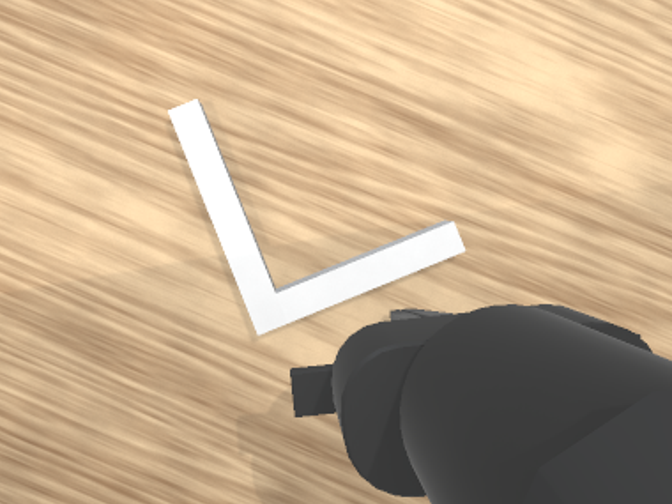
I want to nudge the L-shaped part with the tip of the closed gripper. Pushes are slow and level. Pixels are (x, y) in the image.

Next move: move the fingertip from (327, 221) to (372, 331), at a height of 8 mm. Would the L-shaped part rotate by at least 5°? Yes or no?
Yes
